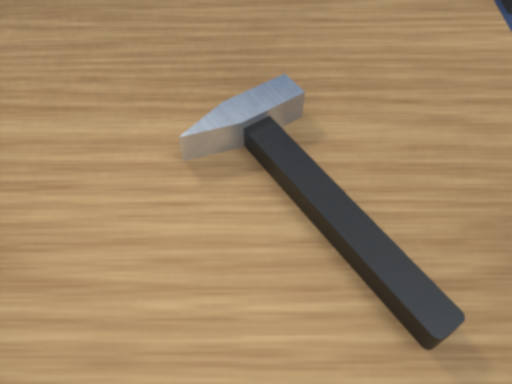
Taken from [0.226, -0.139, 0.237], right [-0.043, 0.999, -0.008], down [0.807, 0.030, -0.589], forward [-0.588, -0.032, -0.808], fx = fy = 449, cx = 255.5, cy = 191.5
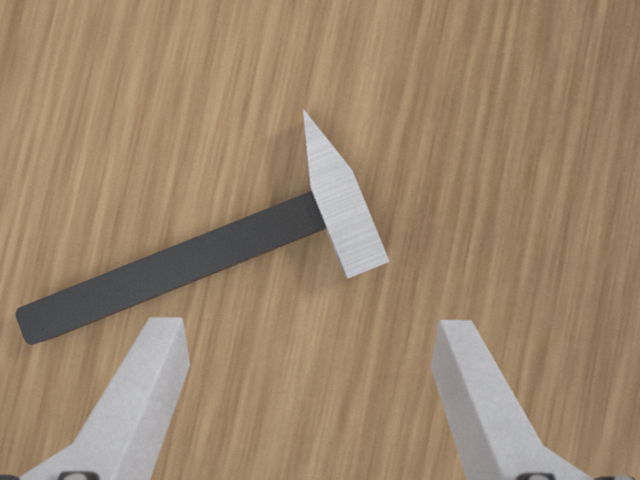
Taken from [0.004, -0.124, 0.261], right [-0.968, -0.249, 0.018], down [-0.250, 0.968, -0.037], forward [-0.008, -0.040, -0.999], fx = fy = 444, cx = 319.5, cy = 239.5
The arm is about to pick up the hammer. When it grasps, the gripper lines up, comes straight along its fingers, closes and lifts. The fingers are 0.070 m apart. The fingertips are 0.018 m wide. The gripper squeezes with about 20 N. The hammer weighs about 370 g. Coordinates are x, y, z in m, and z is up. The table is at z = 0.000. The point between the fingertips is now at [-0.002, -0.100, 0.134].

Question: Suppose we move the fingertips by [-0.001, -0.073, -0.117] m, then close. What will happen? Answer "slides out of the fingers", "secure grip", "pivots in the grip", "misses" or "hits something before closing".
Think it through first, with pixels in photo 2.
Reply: Open fingertips: [283, 173] and [409, 175]
Their height above the table: 0.017 m
Way in: clear.
The fingers overlap it by 0.013 m from their tips.
Width at the pads: 0.027 m
Once gripped, the pads press on it about 10° from head-on.
Weight: about 370 g
Center of mass: [322, 213]
The pads can hold that.
Answer: secure grip

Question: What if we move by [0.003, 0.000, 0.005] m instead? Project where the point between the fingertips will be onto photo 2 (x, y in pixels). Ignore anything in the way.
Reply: [298, 344]

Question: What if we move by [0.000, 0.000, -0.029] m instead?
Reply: [311, 327]
